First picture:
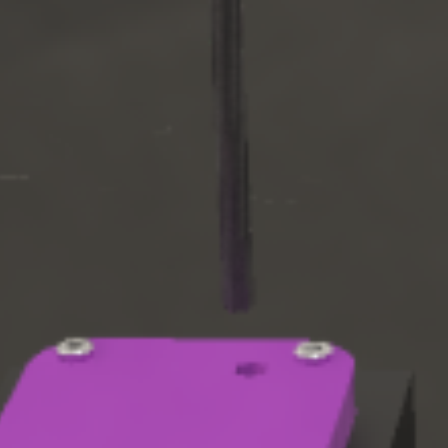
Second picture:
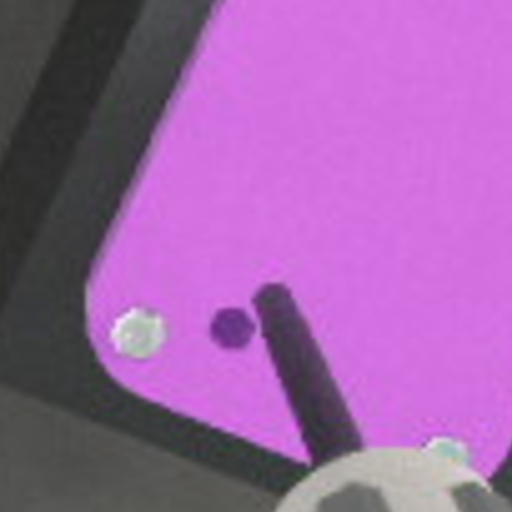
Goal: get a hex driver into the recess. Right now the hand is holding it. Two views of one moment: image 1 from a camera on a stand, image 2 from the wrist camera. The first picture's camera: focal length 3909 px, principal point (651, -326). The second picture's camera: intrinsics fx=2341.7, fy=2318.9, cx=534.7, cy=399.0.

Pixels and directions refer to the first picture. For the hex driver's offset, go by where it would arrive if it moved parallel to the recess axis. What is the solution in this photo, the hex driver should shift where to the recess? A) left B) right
B

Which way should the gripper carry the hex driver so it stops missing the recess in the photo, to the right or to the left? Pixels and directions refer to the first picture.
It should carry it to the right.

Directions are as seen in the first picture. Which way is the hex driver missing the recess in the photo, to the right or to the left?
It's missing it to the left.

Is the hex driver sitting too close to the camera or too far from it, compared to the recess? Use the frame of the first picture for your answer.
Too close

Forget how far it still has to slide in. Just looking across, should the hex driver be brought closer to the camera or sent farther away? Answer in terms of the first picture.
farther away

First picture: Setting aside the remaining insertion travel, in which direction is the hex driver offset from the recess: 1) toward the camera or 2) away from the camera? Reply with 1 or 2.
1
